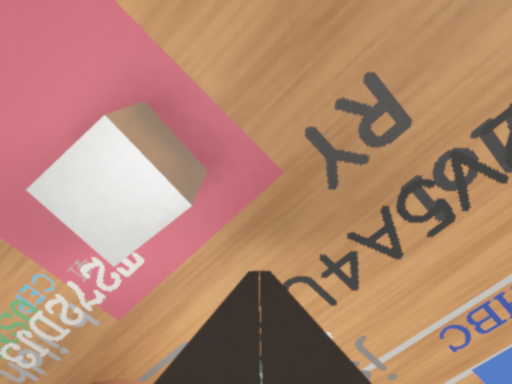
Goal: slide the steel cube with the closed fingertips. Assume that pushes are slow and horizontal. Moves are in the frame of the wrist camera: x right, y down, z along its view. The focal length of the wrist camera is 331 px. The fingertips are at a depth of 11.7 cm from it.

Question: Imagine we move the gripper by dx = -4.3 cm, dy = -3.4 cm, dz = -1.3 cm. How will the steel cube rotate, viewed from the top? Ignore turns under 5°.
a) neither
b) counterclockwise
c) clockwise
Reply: a

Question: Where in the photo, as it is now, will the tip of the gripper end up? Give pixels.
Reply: [123, 186]

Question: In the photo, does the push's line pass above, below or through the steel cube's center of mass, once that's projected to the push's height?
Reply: Through it
